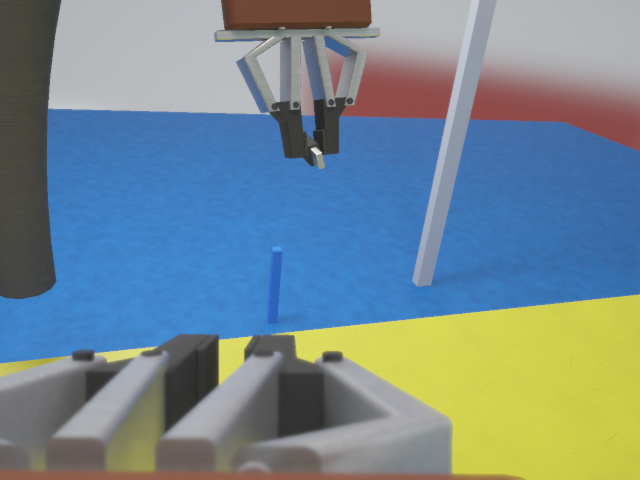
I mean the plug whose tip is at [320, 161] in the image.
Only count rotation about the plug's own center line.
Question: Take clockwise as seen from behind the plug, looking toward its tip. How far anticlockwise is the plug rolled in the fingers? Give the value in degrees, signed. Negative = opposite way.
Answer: -15.2
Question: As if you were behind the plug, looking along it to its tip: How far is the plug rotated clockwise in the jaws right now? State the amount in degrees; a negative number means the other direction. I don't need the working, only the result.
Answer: 15.2
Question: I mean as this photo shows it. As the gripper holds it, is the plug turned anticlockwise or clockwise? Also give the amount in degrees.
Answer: 15.2° anticlockwise
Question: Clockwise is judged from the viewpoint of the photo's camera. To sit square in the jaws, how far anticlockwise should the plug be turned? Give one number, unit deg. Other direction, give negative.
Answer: -15.2
